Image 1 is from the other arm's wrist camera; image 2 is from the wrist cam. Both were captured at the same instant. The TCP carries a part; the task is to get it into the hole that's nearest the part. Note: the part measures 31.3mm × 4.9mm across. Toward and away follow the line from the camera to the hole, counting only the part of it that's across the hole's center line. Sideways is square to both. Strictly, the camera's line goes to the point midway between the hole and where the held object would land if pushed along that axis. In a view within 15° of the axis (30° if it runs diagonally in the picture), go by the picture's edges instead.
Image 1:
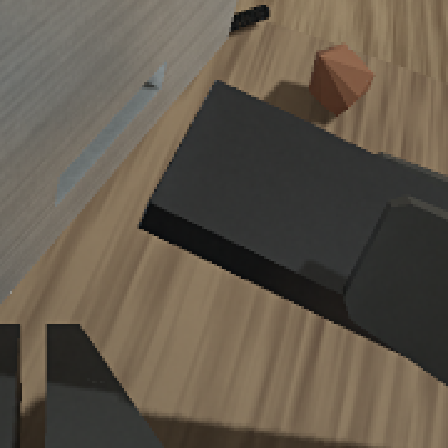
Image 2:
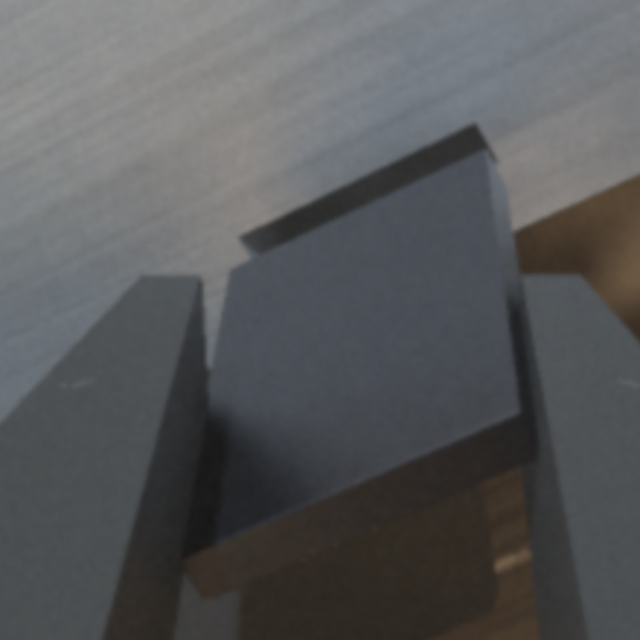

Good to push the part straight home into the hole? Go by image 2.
No. Swing the part's back end 9 deg left, pivoting on its tip. Roll it 3 deg counterclockwise, as seen from its back end. Shift the part 1.2 mm left and 1.6 mm farther from the camera. Then slide it straight in.
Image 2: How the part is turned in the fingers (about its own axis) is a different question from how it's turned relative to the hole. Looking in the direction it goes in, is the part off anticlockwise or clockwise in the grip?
anticlockwise
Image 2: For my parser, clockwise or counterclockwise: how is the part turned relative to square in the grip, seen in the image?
counterclockwise
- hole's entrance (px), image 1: [115, 128]
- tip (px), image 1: [179, 146]
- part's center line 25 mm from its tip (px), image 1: [342, 224]
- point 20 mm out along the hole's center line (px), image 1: [244, 188]
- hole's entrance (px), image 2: [365, 201]
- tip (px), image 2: [366, 227]
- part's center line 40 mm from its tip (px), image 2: [360, 439]
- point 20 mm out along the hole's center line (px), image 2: [333, 280]
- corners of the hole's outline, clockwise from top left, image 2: [237, 237], [475, 121], [500, 163], [261, 276]
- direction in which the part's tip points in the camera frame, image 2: [0.00, -0.38, 0.92]
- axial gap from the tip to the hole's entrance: 9.2 mm
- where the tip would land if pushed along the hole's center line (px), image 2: [379, 193]
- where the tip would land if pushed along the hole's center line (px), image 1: [122, 119]
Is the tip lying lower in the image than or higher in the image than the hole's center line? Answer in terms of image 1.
higher
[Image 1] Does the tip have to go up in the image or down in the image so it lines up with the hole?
down
